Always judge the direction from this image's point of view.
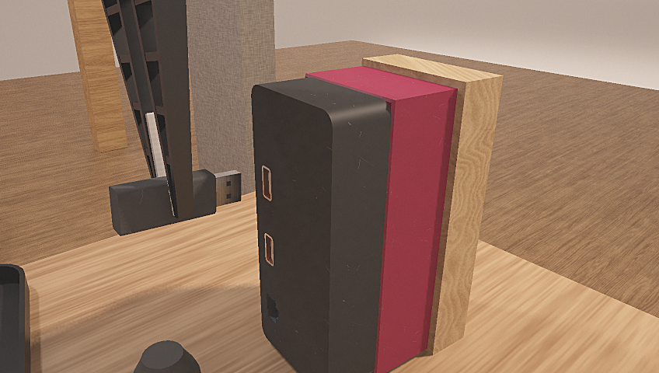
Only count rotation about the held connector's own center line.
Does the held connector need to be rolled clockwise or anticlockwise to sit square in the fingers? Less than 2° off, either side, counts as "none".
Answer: anticlockwise
